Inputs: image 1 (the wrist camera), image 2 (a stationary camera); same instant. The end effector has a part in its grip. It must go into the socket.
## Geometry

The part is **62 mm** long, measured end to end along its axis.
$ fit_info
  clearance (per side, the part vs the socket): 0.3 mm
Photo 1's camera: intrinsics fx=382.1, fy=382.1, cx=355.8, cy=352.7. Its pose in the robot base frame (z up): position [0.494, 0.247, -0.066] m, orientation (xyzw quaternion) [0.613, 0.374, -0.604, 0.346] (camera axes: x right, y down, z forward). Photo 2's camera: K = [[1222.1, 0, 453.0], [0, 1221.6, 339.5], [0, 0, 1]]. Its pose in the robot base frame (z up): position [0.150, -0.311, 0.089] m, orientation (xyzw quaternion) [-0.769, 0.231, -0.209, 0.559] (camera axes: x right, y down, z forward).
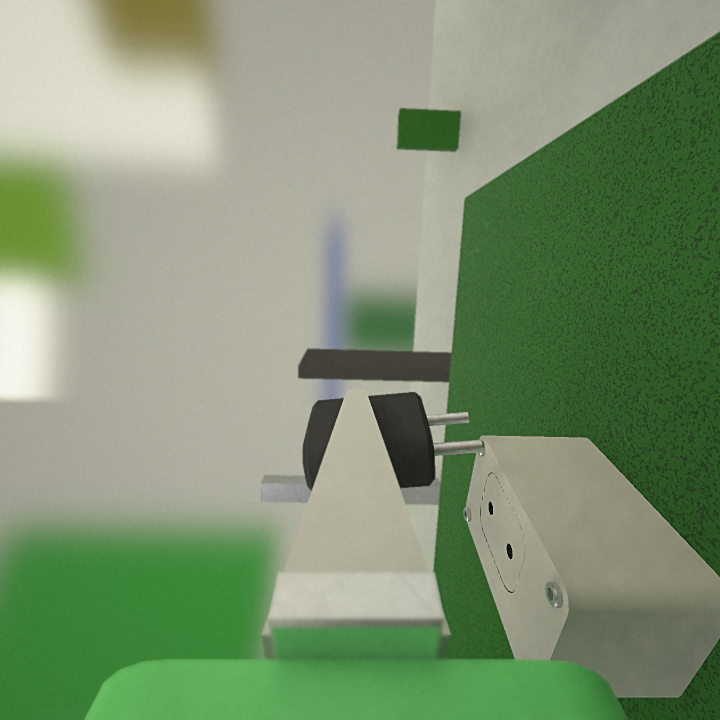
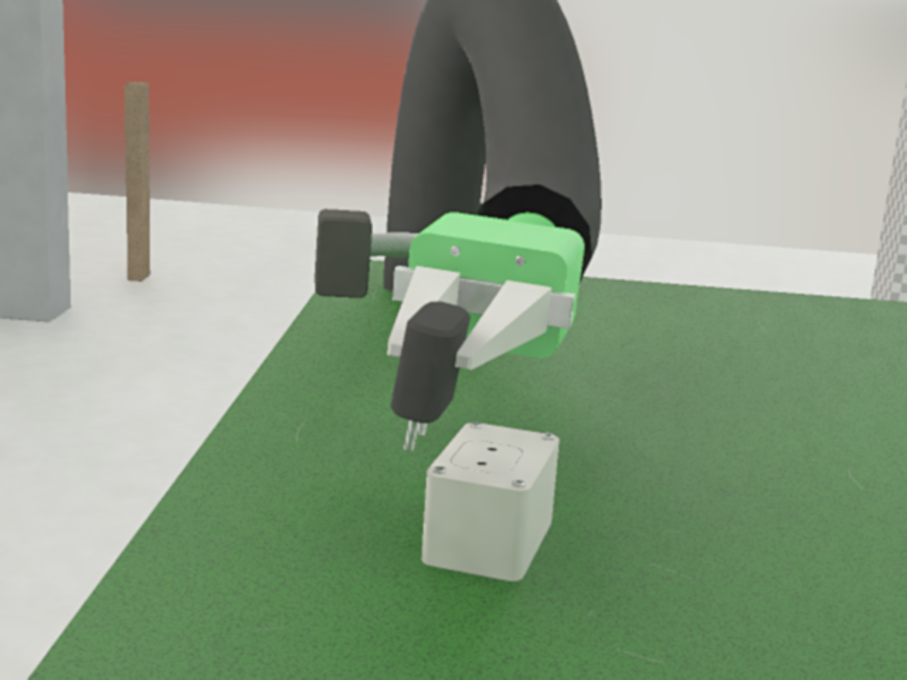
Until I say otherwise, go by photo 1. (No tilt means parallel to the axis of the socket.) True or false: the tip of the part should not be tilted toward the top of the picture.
True

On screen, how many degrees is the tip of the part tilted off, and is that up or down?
5.1°, up

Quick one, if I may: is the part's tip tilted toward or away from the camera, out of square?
Toward

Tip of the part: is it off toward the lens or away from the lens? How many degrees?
Toward the lens, 7.1°
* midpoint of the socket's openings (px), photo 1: [499, 528]
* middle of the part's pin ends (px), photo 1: [475, 430]
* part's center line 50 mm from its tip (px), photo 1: [343, 441]
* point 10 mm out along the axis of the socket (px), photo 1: [472, 528]
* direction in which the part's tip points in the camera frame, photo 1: [0.99, -0.09, -0.06]
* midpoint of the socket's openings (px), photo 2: [487, 456]
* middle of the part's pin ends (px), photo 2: [414, 441]
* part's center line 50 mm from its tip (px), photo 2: [435, 340]
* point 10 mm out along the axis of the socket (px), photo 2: [488, 436]
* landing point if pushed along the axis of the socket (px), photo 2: [413, 458]
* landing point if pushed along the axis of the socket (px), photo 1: [497, 431]
